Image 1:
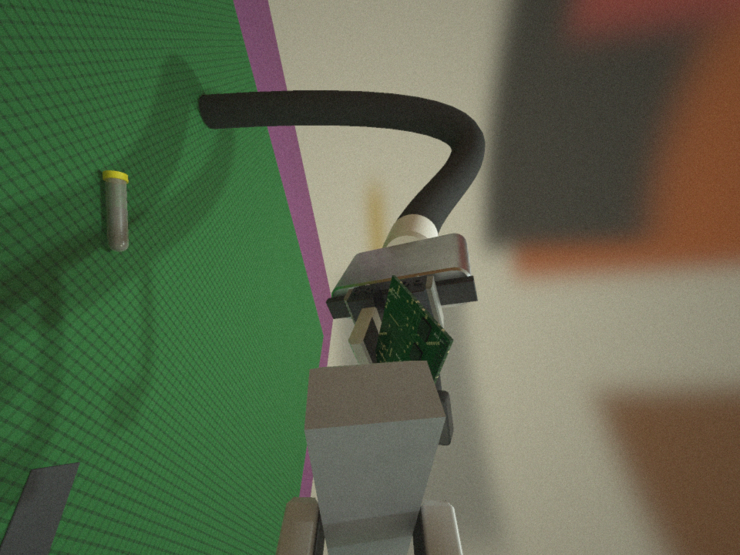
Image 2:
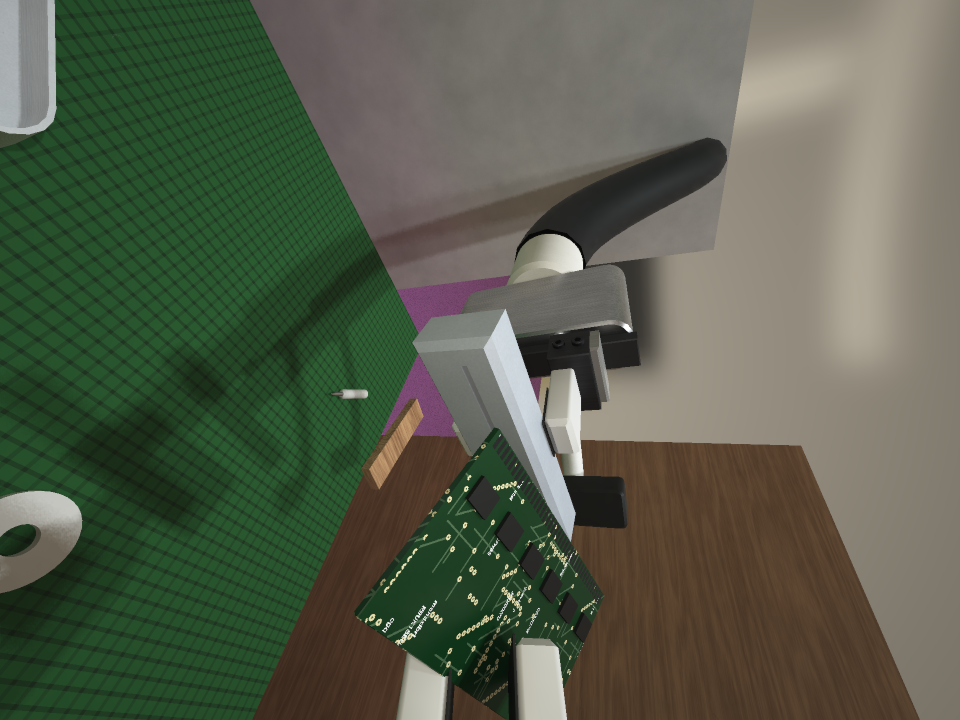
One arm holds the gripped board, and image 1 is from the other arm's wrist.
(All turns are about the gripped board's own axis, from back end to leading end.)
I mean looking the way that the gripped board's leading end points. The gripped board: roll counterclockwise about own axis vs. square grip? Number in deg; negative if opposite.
33

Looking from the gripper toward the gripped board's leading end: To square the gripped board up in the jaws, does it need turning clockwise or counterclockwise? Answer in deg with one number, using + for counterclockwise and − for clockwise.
-33

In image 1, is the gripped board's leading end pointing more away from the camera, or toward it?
toward

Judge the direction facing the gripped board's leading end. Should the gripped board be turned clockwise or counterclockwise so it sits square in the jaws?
counterclockwise

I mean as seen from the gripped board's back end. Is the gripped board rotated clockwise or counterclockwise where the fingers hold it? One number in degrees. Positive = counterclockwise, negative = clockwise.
33
